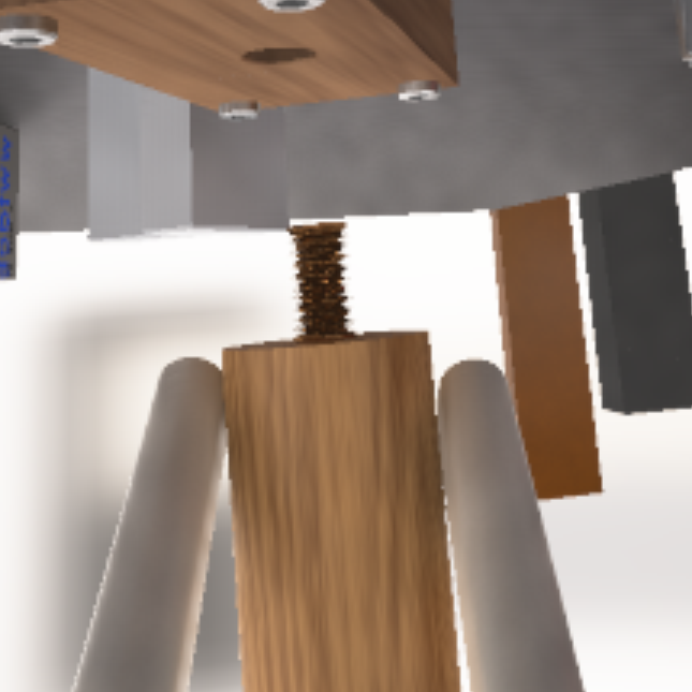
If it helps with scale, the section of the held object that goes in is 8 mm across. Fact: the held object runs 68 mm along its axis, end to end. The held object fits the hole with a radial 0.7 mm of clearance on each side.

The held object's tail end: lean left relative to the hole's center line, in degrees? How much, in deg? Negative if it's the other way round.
-1

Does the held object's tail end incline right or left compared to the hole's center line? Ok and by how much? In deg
1 degree right

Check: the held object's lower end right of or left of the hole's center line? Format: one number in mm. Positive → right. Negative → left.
4

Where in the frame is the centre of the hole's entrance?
[278, 56]

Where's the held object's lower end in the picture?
[316, 225]

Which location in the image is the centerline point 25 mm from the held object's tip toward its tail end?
[333, 439]

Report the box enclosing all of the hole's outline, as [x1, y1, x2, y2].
[242, 48, 314, 64]

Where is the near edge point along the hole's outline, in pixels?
[277, 48]

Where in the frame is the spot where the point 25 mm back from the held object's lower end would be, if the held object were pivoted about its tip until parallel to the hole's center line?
[328, 439]
